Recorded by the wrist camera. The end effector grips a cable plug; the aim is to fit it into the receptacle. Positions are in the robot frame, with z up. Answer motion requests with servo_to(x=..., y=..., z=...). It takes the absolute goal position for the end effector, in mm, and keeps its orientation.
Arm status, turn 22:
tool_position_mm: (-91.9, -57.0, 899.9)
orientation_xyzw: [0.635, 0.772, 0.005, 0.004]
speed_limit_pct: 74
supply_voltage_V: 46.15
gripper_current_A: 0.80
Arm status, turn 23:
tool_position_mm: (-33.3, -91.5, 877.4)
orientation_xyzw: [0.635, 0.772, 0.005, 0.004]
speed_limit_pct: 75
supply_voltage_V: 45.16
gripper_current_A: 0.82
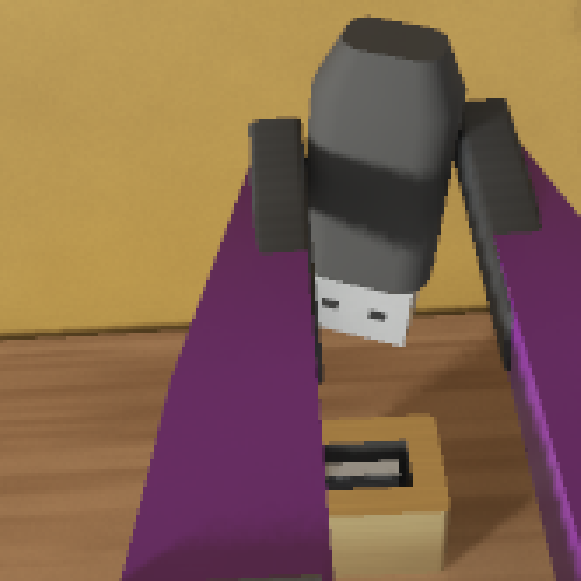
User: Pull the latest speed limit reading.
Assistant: 75%

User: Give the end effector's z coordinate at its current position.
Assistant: 877.4

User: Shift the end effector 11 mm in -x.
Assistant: servo_to(x=-44.3, y=-91.5, z=877.4)

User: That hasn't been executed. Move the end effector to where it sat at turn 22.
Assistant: servo_to(x=-91.9, y=-57.0, z=899.9)
